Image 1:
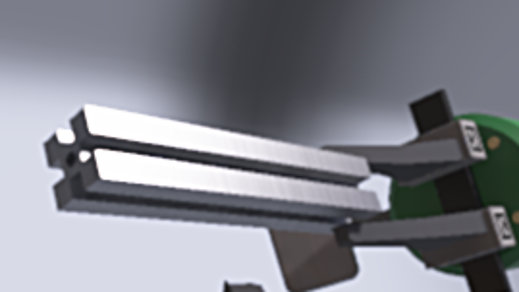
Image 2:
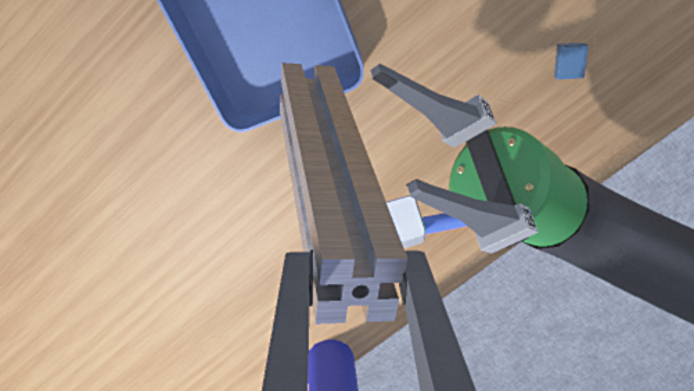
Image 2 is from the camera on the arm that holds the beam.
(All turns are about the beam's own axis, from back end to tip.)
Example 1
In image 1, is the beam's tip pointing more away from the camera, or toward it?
toward

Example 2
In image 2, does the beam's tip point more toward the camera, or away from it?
away

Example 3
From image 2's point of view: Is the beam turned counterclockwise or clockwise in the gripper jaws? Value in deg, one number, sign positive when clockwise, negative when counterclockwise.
5
